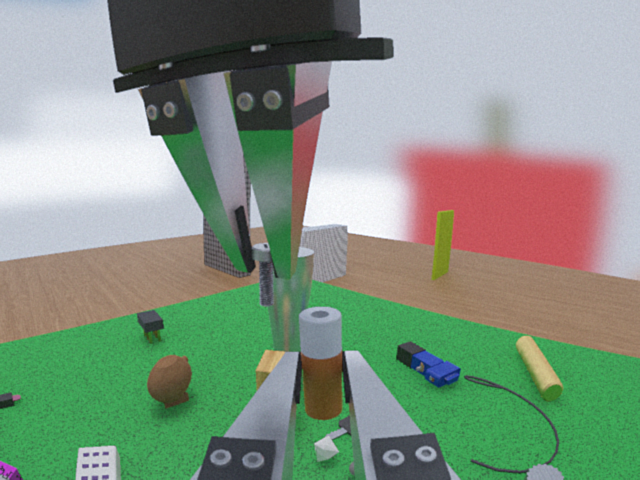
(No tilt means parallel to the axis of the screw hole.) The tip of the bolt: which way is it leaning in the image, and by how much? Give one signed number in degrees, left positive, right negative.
4°
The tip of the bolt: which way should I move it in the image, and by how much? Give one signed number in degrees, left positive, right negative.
-4°
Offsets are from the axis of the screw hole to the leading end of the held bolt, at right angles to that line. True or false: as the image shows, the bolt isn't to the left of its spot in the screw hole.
False
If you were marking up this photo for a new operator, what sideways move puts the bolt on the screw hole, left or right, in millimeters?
Right, 21.1 mm
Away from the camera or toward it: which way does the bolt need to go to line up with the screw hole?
toward
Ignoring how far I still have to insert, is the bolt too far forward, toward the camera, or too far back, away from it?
It's too far back.
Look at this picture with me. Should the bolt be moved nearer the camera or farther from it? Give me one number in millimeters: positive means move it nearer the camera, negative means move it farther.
+13.7 mm
